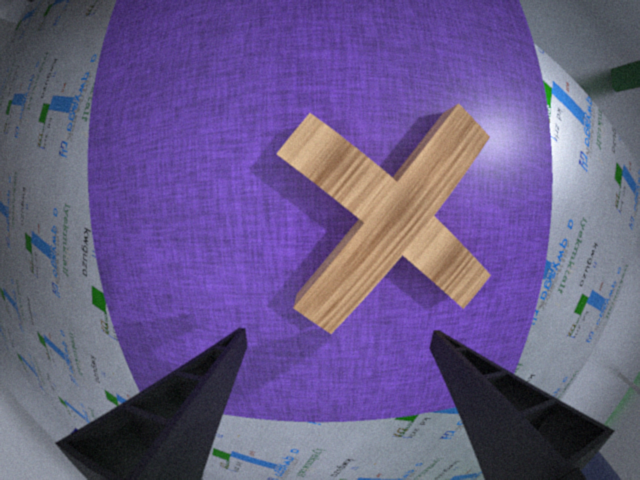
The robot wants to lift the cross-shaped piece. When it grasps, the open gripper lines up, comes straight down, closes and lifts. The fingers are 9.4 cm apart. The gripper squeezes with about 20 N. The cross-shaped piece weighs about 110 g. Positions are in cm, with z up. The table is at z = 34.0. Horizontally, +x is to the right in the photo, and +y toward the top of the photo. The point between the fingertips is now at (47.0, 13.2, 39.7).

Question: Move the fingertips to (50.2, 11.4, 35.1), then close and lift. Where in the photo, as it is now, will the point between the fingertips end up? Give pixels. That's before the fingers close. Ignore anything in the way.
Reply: (383, 326)

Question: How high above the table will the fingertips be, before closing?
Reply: 1.1 cm

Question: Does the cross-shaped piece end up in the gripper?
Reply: No
